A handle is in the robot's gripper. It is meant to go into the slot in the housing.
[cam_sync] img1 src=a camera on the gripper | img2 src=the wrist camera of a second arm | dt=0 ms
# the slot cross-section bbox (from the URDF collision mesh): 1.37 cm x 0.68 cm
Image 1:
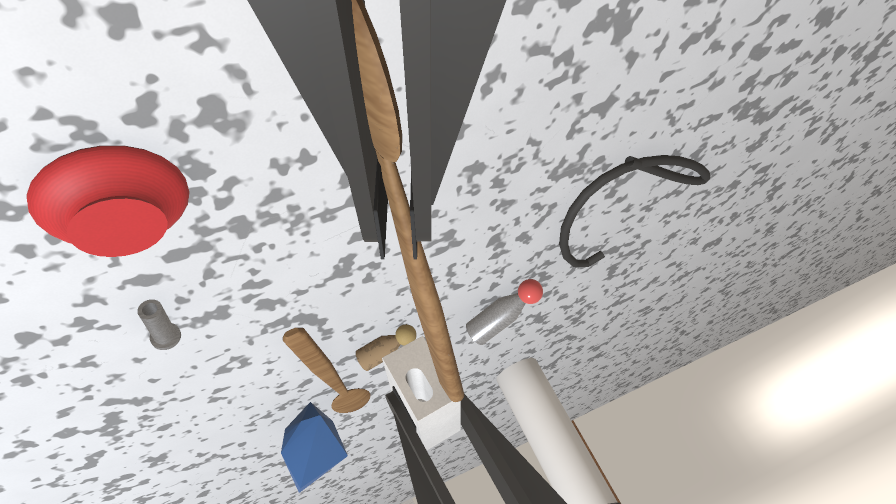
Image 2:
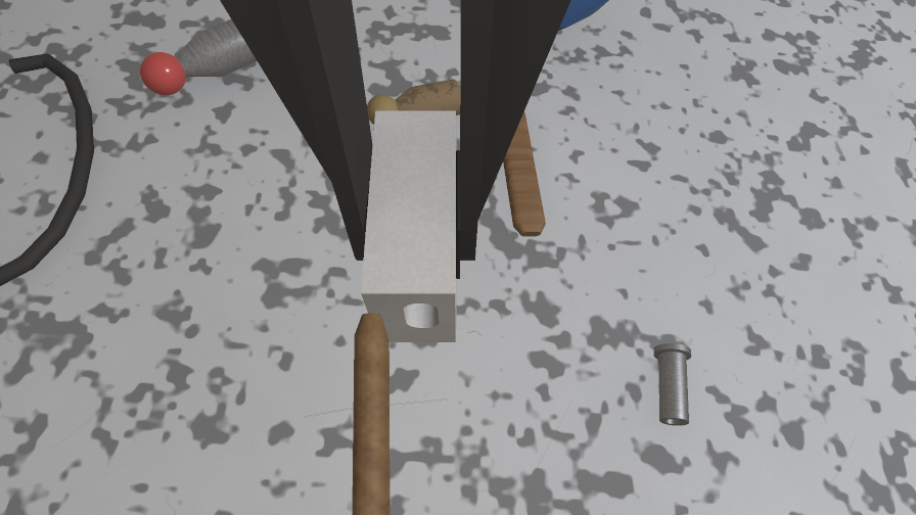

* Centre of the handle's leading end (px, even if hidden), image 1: [453, 392]
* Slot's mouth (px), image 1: [419, 384]
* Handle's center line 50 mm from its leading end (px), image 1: [430, 313]
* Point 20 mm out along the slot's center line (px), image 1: [415, 364]
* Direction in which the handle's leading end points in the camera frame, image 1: [0.14, 0.64, 0.75]
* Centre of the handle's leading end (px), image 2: [372, 317]
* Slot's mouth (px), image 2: [421, 316]
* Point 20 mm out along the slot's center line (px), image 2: [418, 415]
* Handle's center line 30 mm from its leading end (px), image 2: [371, 490]
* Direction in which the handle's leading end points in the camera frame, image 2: [-0.04, -0.96, 0.28]
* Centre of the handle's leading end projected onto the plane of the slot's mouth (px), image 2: [373, 296]
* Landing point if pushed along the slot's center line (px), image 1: [453, 396]
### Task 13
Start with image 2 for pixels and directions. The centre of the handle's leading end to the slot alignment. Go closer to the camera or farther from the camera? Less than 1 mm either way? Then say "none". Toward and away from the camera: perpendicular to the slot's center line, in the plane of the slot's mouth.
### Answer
Farther
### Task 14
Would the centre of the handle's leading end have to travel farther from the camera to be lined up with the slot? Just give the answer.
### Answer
Yes
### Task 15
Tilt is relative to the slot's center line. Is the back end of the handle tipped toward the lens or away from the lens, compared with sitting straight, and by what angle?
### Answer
Away from the lens, 10°
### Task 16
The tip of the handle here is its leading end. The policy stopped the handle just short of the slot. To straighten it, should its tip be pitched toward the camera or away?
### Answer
Its tip should be pitched away from the camera.
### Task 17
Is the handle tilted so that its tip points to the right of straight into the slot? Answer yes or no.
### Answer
no
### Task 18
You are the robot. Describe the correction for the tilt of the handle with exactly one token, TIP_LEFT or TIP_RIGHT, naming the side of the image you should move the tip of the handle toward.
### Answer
TIP_RIGHT
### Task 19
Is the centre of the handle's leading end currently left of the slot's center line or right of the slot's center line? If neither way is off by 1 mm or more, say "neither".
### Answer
Left
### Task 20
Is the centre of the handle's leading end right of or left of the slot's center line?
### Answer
Left
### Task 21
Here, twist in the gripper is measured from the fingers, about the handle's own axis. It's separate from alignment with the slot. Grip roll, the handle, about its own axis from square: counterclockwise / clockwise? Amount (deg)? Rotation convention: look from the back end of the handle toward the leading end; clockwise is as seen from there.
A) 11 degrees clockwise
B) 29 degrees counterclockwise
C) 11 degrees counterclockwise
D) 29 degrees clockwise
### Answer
B
